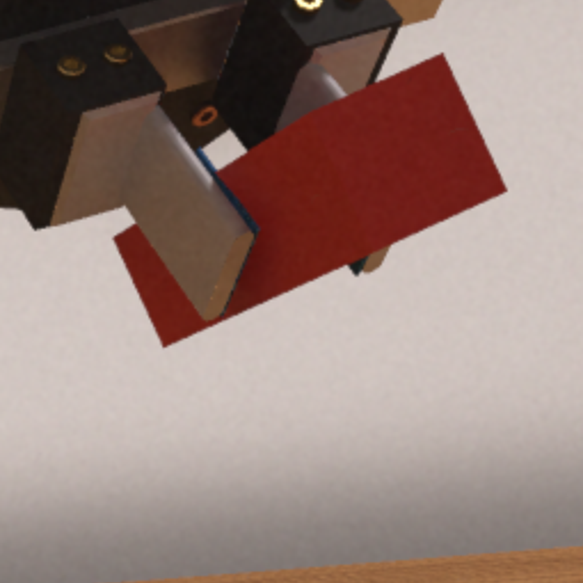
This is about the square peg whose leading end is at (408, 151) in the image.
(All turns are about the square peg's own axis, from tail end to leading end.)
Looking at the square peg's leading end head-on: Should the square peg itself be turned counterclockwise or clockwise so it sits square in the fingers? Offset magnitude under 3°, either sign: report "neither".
Clockwise
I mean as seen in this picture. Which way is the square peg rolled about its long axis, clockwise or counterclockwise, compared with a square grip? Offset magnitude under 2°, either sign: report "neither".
Counterclockwise
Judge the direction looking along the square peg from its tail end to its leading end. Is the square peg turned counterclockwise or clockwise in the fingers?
Clockwise
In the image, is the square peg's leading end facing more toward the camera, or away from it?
Toward
